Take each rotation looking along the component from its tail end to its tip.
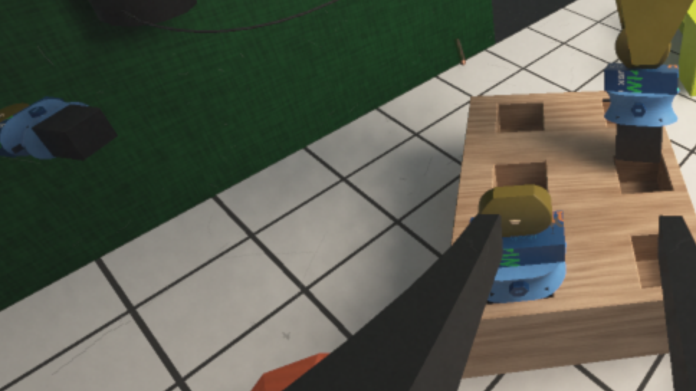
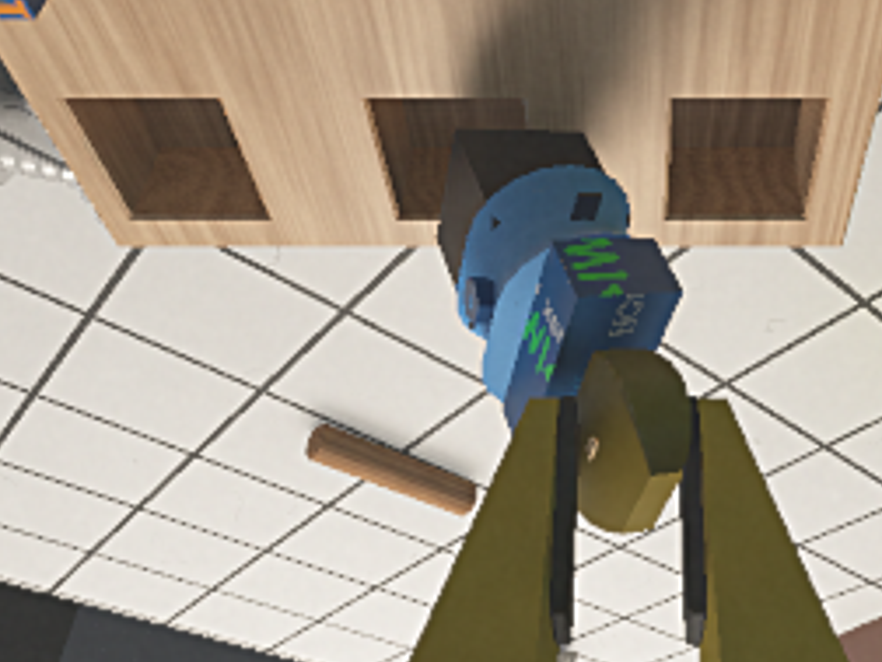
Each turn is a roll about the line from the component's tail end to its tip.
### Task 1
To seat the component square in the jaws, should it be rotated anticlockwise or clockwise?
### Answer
Anticlockwise
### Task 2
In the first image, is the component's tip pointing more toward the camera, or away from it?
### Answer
Away
